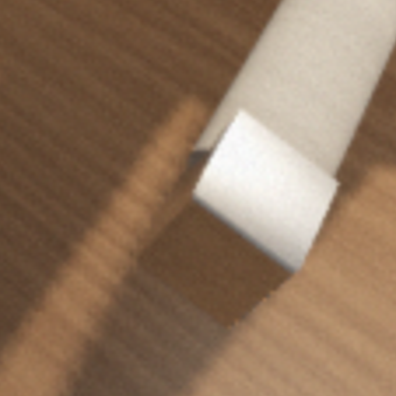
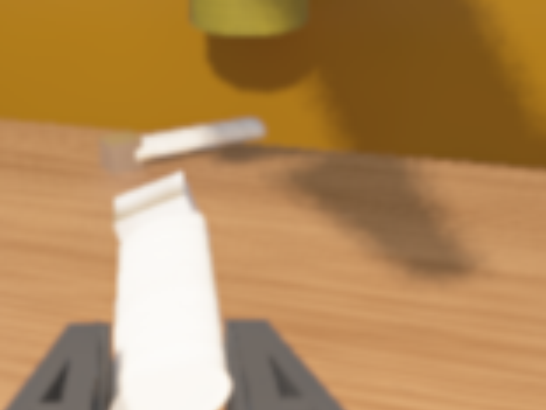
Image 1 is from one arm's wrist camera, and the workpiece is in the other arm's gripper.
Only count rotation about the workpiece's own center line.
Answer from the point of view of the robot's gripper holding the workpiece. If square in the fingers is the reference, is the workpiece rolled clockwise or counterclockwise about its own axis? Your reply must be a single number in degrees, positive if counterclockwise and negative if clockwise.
21
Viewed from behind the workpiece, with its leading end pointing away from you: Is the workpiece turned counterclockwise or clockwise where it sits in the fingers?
counterclockwise
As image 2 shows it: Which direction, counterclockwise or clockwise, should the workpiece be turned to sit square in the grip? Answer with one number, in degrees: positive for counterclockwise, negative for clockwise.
-21
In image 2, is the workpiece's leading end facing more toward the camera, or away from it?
away
